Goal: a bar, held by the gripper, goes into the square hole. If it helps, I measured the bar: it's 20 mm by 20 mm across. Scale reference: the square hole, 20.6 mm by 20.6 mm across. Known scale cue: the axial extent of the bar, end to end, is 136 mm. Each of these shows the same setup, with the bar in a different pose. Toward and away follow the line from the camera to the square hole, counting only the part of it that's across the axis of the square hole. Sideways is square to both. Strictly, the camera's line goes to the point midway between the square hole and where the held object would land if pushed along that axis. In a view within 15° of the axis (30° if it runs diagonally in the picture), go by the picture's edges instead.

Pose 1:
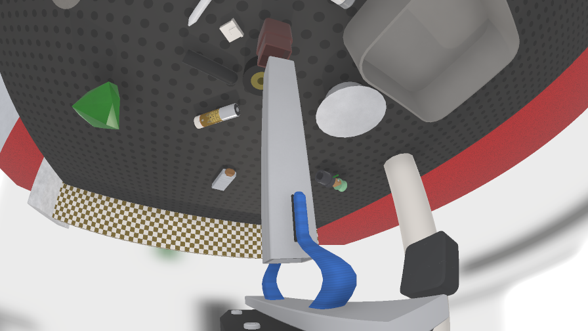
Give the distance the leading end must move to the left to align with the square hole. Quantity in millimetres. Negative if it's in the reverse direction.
+3.3

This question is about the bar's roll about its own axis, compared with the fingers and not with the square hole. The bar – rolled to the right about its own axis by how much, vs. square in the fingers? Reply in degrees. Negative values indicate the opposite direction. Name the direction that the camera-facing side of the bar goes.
-5
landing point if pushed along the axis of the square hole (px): [278, 61]
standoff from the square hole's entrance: 11.5 mm

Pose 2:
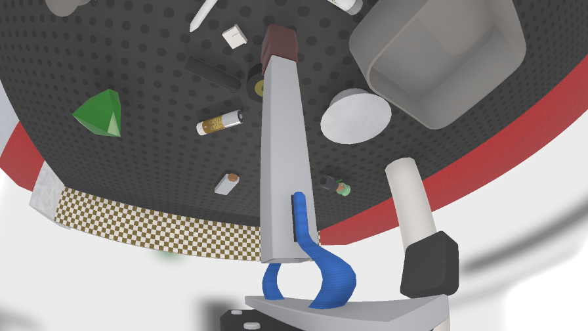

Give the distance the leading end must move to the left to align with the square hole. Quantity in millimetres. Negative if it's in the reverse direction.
+0.2

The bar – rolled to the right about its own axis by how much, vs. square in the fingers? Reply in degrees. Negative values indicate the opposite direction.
0
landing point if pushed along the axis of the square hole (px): [279, 67]
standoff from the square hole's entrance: 1.5 mm

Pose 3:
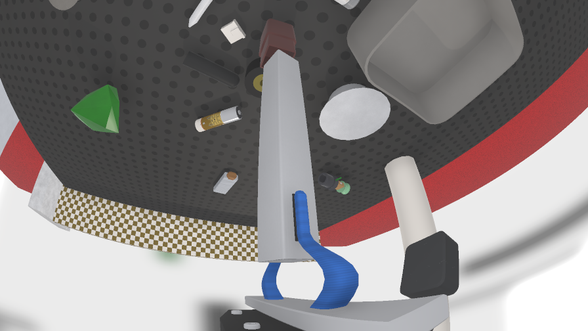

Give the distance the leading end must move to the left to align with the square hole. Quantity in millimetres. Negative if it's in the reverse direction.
+2.5

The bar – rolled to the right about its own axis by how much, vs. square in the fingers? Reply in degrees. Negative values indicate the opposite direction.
+17
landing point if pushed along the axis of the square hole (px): [280, 60]
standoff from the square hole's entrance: 6.1 mm

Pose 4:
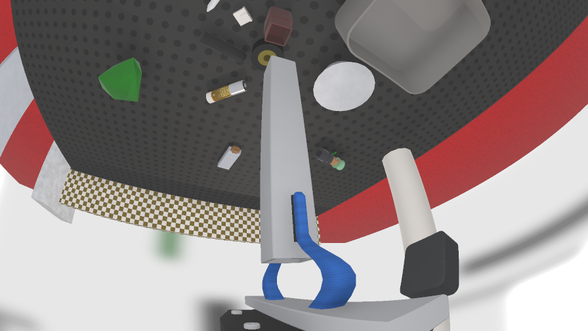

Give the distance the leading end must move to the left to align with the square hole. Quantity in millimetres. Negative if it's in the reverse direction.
0.0

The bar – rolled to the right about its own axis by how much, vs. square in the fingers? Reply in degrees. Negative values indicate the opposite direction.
0
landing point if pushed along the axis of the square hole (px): [278, 34]

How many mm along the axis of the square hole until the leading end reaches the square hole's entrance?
Unclear at this size: about 53 to 77 mm. A closer look would help.

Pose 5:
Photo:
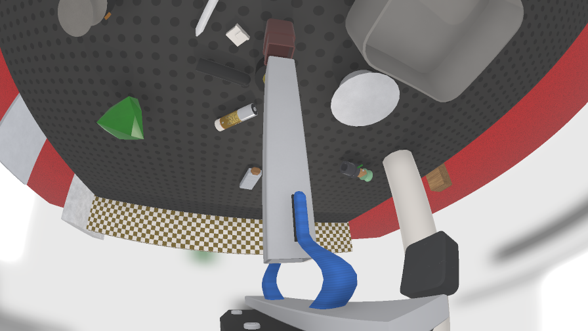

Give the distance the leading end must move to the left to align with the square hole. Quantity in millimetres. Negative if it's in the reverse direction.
-0.1

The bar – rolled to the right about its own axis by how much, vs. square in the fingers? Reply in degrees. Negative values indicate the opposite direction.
-9
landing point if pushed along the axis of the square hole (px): [279, 55]
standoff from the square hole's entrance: 20.4 mm

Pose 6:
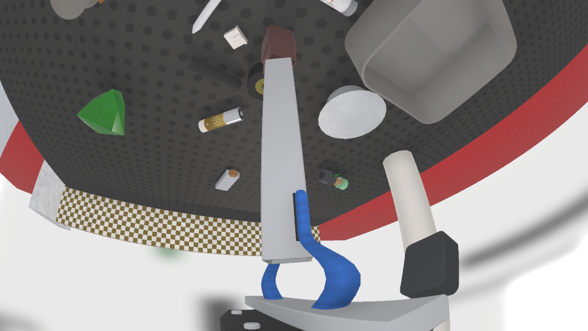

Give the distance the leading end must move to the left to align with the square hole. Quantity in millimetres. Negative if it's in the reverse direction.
-0.4

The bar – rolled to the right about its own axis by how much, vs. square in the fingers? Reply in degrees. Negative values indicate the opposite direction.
-25
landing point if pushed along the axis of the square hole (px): [278, 62]
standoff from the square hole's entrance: 10.9 mm

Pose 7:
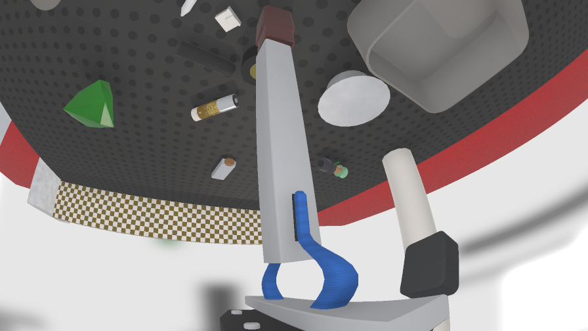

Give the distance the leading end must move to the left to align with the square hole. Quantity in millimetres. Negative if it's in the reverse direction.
-2.1

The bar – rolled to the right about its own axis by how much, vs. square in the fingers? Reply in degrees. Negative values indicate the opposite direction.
+5
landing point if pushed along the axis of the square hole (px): [272, 48]
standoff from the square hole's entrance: 5.2 mm

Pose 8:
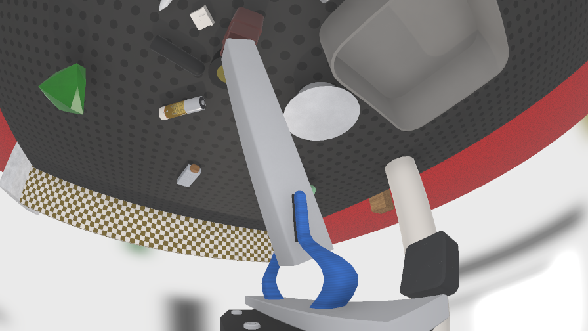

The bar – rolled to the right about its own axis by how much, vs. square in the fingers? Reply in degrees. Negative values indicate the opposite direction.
-1
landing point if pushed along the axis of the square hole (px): [239, 44]
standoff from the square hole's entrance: 10.8 mm
